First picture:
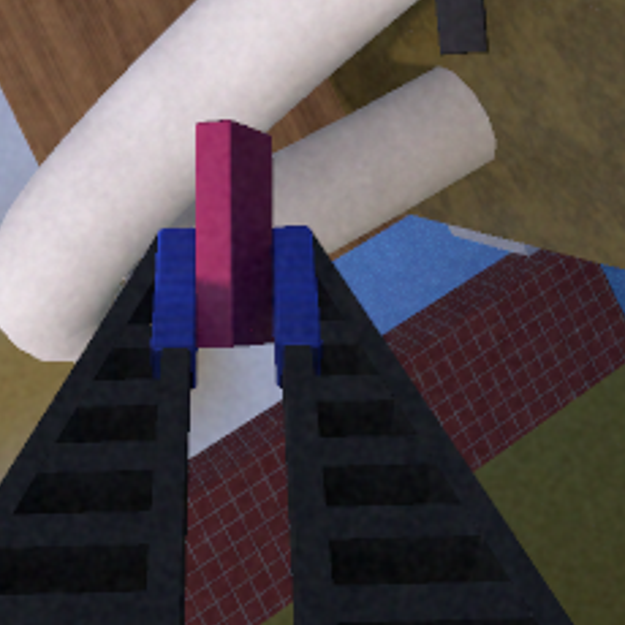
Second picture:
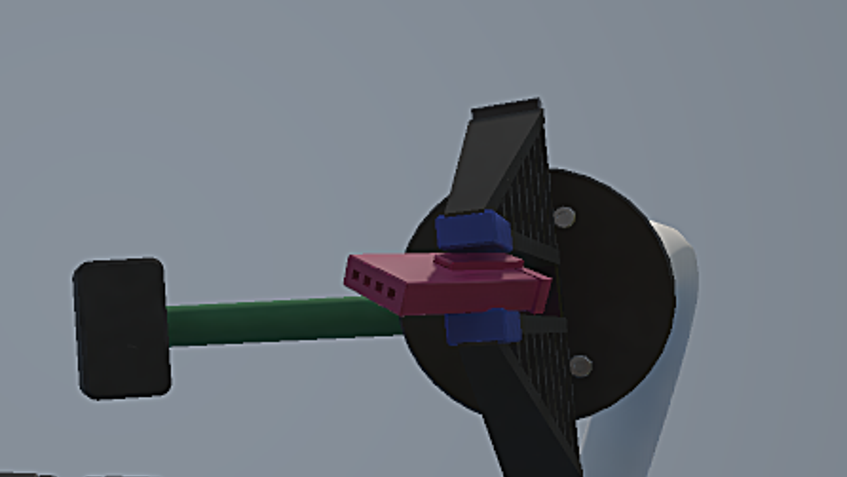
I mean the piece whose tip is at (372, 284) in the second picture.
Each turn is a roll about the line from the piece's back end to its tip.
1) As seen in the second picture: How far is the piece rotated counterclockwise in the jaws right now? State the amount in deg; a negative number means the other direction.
-24.8

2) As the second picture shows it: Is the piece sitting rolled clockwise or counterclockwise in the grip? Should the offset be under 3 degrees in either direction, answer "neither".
Clockwise

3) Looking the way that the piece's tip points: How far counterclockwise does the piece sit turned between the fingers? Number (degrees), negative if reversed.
24.8
